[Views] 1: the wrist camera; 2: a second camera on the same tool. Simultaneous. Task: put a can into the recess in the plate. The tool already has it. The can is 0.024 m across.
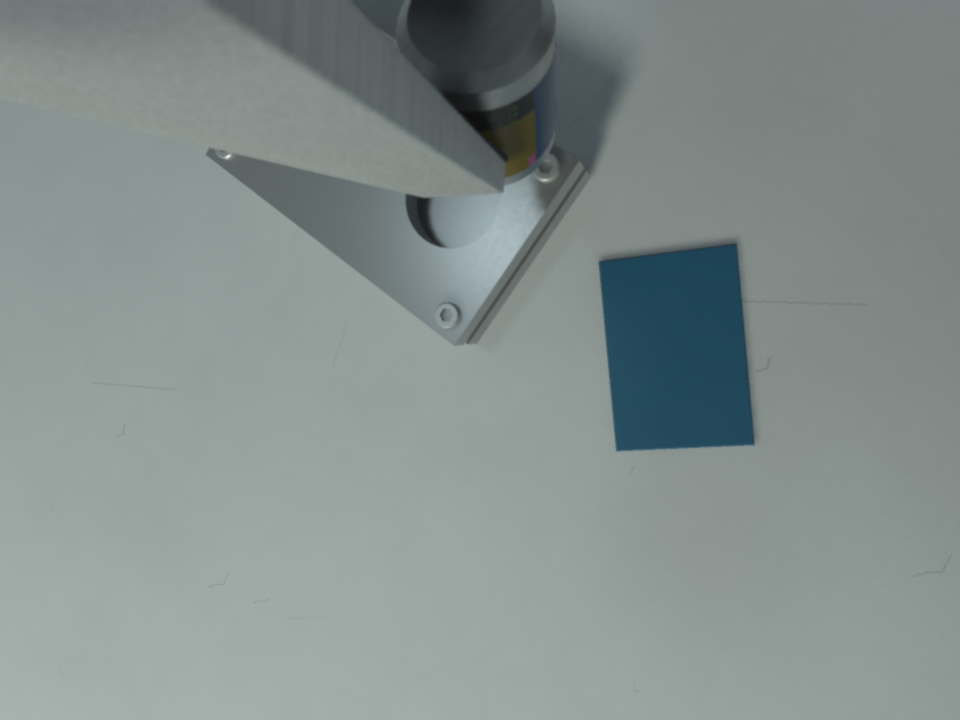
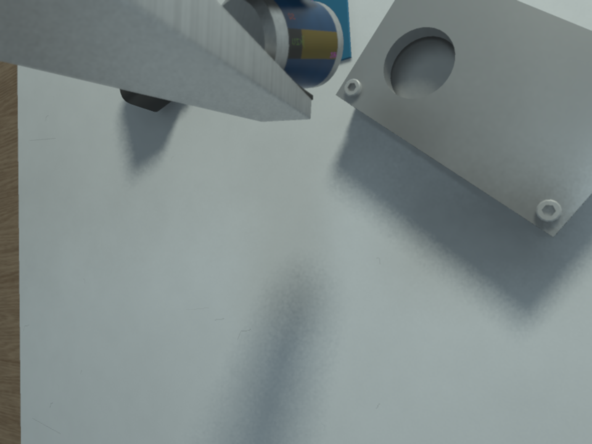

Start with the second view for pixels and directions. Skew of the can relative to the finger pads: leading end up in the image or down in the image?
Up

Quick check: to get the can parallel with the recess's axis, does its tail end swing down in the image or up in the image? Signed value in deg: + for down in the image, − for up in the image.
-18

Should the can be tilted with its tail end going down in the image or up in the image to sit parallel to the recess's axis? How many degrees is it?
18 deg up

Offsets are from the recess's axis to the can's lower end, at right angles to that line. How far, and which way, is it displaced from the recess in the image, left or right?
21.3 mm left

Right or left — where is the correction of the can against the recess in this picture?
Right

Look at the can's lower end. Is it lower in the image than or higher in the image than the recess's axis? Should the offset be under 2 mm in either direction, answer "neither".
Lower

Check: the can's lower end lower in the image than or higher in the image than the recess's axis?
Lower

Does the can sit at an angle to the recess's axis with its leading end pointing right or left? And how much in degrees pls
12 deg right

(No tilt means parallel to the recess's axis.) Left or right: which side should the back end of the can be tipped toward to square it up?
Right
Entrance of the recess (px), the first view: (451, 197)
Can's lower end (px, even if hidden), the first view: (491, 136)
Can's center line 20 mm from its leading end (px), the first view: (481, 65)
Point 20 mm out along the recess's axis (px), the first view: (421, 182)
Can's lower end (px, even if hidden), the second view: (314, 46)
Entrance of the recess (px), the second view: (417, 63)
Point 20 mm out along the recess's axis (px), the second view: (399, 39)
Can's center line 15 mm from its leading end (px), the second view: (281, 44)
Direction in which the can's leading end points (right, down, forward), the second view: [0.66, -0.26, 0.71]
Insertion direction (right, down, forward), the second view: [0.52, 0.05, 0.85]
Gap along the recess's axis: 36.1 mm
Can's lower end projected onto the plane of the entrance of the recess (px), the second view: (361, 84)
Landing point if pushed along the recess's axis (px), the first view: (534, 174)
